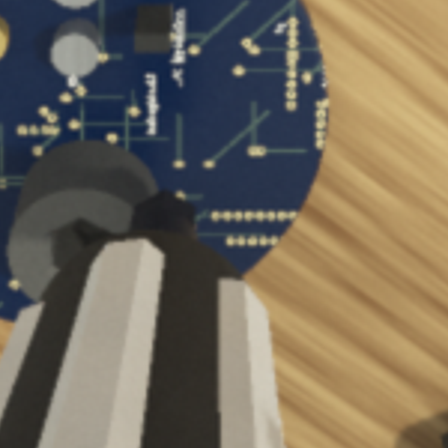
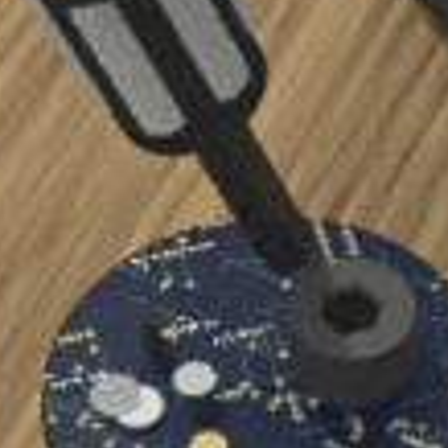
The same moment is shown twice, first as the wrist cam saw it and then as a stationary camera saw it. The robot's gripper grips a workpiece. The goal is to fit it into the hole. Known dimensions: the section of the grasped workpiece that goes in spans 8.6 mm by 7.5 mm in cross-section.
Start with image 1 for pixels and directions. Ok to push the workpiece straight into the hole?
Not yet. Tilt the workpiece's rear end 2° right and 18° farther from the camera, pivoting on its tip. Move the workpiece 0.010 m left and 0.007 m farther from the camera. Then slide it straight in.
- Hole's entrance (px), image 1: [81, 254]
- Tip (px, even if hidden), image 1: [165, 223]
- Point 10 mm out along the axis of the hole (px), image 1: [74, 306]
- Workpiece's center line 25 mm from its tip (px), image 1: [155, 292]
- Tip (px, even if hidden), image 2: [289, 252]
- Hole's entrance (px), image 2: [351, 308]
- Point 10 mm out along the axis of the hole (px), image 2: [351, 264]
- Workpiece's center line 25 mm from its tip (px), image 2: [231, 155]
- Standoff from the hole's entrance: 0.003 m
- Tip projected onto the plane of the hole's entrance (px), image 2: [290, 263]
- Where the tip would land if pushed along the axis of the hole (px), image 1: [165, 210]
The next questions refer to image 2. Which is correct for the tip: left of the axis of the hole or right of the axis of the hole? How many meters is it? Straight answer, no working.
0.009 m left
